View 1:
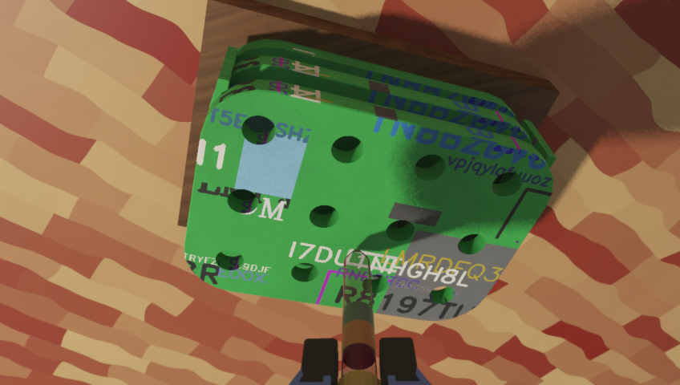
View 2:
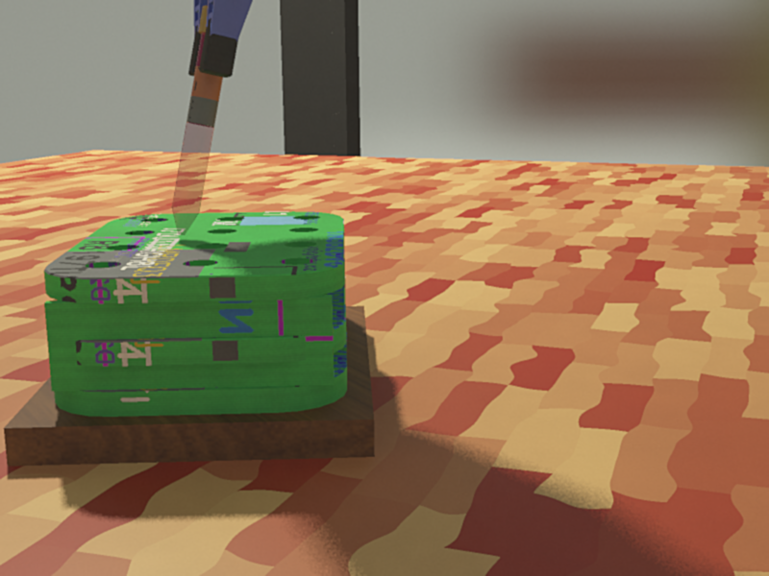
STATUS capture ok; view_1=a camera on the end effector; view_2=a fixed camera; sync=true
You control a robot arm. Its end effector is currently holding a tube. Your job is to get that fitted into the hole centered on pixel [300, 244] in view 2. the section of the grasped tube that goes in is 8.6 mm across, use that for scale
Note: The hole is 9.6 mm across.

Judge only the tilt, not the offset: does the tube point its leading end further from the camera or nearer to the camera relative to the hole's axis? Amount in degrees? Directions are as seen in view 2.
nearer, 6°
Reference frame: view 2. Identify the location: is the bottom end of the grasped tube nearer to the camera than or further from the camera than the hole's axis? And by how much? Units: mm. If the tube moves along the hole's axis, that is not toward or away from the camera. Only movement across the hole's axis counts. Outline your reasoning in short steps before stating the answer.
View 2: leading end at (181, 234), hole at (300, 244)
View 1: leading end at (356, 251), hole at (430, 167)
Let g be the gap along the axis, d the offset away from view 2's camera, and s the offset to the right in view 2
s ≈ -35.9 mm
In view 2 it looks 4.0 mm out along the axis: 0.98 g + 0.18 d + 0.01 s = 4.0
In view 1 it looks -32.2 mm across the axis (right is positive): -0.85 d + 0.52 s = -32.2
Solving: g = 1.5 mm, d = 15.9 mm
=> further, 15.9 mm
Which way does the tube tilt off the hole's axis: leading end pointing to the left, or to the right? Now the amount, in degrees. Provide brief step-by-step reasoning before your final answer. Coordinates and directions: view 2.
Leading end at (181, 234)
30 mm back along its center line: (197, 138)
If it were straight, that would be at (175, 137)
The difference has a component of 21.4 px to the right
At about 3.32 px/mm, that's 21.4 / 3.32 = 6.4 mm
Its rear end leans asin(6.4 / 30) = 12° that way, so its leading end points to the left
=> left, 12°
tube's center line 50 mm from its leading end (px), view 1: (358, 352)
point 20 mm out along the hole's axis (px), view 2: (298, 177)
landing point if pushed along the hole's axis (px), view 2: (181, 239)
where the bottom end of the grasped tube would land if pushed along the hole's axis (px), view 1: (356, 248)
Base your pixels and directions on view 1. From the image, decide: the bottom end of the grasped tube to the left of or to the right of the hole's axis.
left
